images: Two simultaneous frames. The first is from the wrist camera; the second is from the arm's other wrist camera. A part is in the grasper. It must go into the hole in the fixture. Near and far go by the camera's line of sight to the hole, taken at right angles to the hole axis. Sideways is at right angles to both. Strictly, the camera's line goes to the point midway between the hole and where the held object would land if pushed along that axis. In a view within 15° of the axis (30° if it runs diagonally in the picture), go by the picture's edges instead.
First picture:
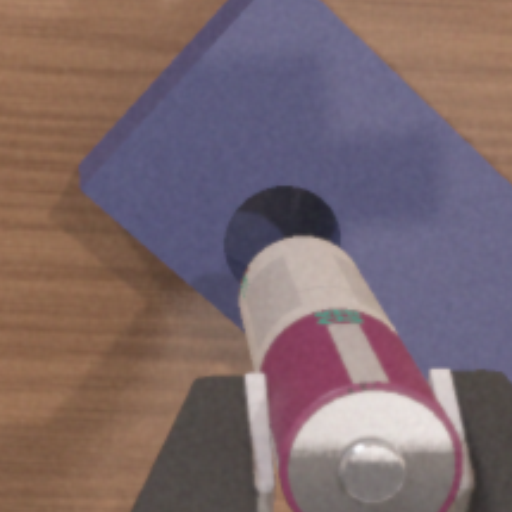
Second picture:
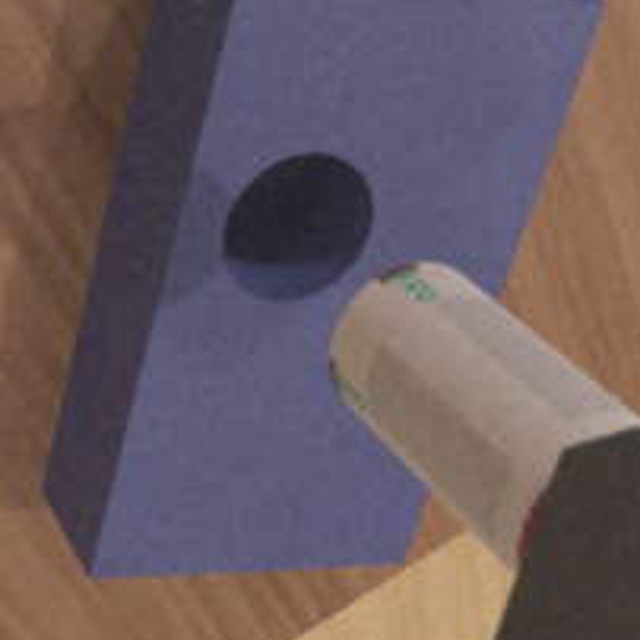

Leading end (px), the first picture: [300, 296]
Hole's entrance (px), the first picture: [282, 242]
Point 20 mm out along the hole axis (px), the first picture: [303, 277]
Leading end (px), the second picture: [404, 340]
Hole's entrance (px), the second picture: [299, 229]
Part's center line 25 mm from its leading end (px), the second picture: [527, 452]
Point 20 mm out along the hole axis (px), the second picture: [373, 310]
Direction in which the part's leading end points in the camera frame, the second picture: [-0.42, -0.48, 0.77]
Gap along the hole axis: 29 mm
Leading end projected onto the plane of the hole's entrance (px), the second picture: [292, 217]
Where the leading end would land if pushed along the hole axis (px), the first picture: [269, 243]
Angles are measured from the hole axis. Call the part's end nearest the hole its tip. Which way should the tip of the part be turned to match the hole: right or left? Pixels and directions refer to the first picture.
Left
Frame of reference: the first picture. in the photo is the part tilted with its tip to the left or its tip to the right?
right
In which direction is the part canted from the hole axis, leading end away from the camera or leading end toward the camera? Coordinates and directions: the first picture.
Away
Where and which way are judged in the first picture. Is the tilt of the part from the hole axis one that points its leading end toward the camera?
No
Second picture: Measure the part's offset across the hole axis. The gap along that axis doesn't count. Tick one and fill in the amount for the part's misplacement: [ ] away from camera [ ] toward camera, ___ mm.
Toward camera, 2 mm
